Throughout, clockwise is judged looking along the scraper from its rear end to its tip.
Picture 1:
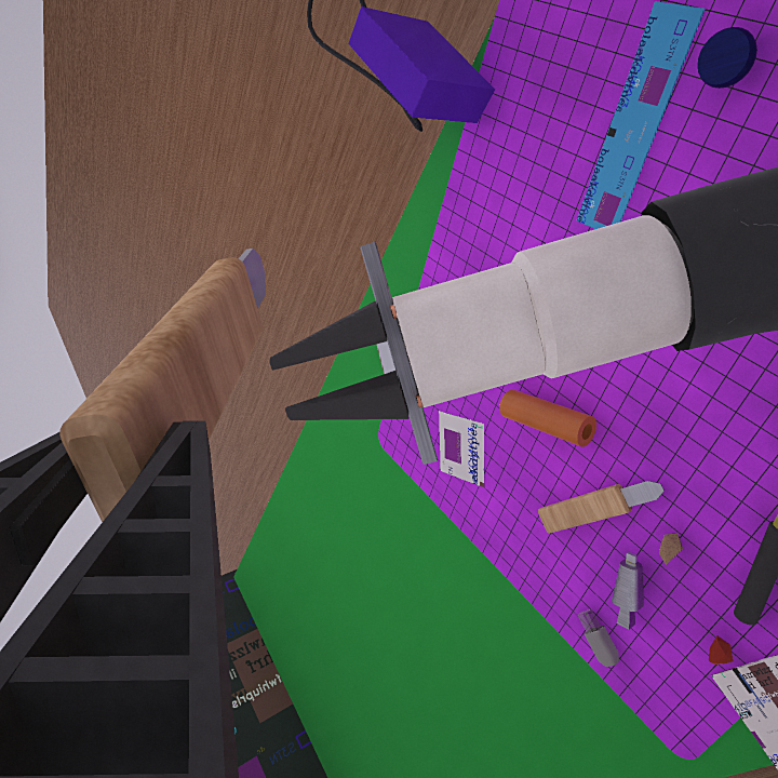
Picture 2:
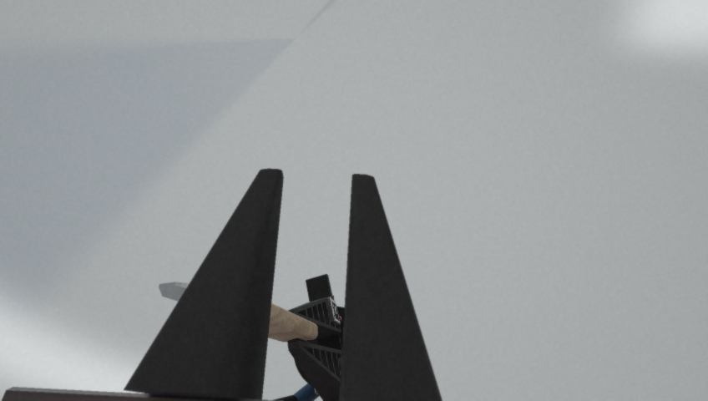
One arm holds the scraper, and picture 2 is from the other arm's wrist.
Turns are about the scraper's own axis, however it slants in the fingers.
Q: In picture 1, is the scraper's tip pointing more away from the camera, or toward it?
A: away
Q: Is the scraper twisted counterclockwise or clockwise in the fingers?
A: counterclockwise
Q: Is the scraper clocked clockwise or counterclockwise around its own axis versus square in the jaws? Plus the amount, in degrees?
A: counterclockwise, 10 deg
